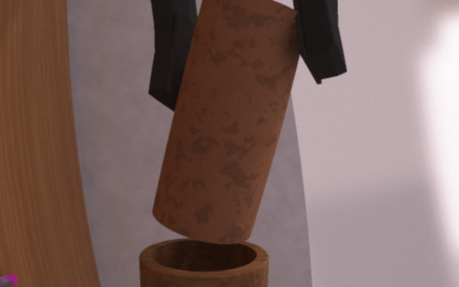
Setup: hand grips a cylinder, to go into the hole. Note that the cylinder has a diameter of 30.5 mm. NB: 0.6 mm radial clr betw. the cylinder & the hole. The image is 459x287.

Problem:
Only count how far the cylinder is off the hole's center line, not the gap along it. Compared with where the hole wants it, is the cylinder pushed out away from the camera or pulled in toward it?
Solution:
Pushed out

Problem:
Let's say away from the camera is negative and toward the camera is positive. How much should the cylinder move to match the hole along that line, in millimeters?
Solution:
+2.1 mm

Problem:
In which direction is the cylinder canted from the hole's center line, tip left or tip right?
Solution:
Left

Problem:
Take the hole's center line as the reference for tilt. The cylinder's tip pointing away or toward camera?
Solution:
away

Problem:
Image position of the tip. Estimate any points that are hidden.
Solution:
(202, 220)

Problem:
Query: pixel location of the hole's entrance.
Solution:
(204, 253)

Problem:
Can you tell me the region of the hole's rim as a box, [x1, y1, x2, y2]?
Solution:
[151, 239, 256, 271]

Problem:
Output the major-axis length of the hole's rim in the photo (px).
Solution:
106 px

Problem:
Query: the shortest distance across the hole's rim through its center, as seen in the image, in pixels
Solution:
32 px

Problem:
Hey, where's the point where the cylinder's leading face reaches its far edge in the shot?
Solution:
(203, 205)

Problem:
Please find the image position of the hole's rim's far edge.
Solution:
(203, 239)

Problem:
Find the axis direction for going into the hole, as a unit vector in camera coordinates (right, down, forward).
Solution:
[0.00, 1.00, 0.03]

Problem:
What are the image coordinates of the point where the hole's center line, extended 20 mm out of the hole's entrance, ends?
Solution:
(204, 187)

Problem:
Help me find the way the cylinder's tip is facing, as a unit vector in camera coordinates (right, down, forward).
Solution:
[-0.24, 0.96, 0.18]

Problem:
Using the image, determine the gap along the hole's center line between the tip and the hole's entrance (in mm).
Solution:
9.8 mm

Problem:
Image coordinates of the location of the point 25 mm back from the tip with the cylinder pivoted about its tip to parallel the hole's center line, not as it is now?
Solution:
(201, 137)

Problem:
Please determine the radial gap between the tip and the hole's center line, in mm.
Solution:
2.2 mm
